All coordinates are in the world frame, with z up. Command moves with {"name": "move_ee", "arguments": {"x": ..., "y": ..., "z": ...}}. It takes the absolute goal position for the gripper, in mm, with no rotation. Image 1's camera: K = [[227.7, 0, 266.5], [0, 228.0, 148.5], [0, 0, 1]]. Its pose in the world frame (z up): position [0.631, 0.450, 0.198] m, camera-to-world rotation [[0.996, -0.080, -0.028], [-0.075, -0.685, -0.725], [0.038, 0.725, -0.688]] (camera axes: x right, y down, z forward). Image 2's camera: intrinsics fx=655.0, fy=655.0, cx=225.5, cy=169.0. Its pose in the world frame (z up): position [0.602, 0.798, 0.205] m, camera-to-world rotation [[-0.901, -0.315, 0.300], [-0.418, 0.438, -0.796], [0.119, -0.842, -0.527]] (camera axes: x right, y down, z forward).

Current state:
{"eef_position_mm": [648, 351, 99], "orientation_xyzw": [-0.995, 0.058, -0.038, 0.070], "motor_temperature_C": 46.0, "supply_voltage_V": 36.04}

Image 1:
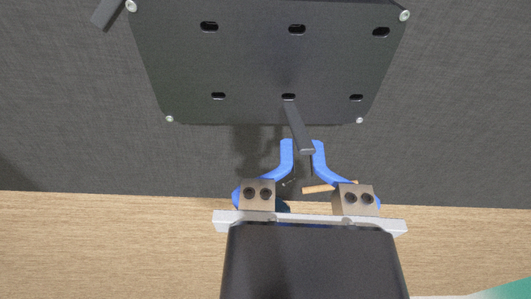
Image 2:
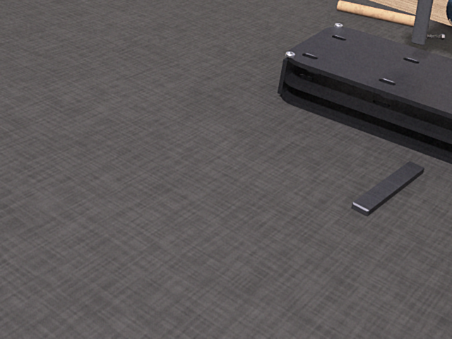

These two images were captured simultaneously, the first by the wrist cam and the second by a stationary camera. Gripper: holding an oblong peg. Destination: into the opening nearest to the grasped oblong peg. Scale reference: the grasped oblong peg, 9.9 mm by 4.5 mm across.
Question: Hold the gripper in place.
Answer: {"name": "move_ee", "arguments": {"x": 648, "y": 351, "z": 99}}
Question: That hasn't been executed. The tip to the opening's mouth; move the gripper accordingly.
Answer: {"name": "move_ee", "arguments": {"x": 649, "y": 349, "z": 85}}
